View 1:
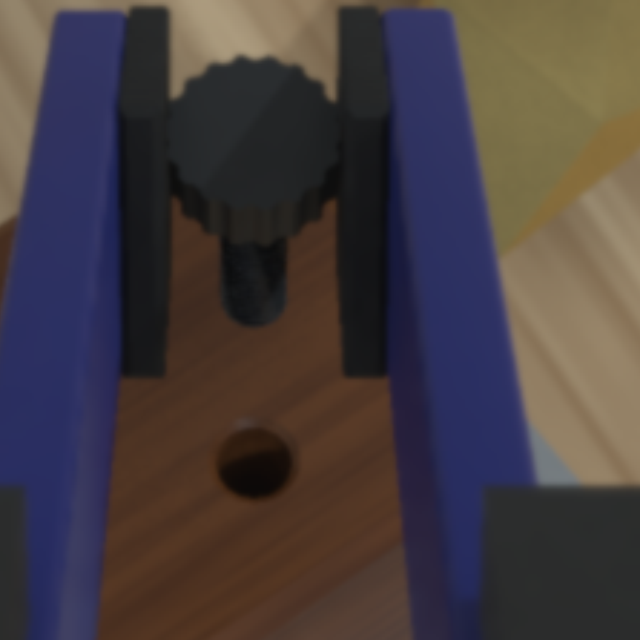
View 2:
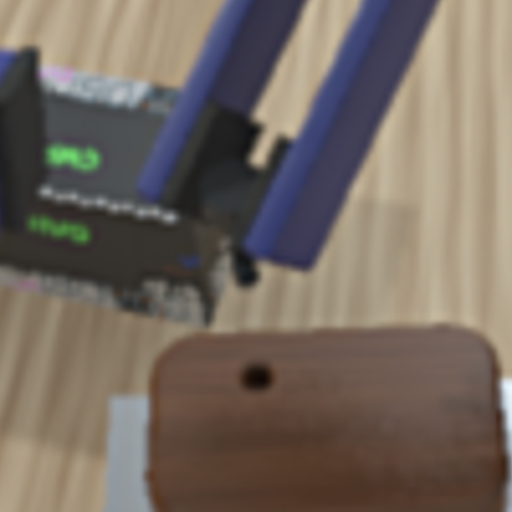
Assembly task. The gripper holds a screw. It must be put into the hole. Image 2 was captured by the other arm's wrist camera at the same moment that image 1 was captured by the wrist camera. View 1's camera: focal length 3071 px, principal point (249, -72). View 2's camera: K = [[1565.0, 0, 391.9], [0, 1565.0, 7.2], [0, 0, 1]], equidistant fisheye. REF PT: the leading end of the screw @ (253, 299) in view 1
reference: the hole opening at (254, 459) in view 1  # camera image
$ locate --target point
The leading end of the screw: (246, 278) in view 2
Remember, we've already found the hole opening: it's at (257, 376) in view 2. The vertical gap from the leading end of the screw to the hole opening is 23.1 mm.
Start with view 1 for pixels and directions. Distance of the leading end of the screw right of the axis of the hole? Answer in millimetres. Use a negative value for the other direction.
0.0

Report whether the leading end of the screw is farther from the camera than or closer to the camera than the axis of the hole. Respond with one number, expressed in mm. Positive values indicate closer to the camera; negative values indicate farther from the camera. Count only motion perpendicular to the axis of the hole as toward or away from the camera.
0.2

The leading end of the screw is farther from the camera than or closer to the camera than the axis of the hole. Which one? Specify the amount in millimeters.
closer, 0.2 mm
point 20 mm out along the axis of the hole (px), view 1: (253, 320)
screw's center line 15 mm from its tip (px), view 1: (253, 171)
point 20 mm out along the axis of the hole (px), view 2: (247, 293)
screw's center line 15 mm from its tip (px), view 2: (237, 207)
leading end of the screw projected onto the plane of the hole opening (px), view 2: (258, 375)
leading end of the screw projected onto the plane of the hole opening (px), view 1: (253, 462)
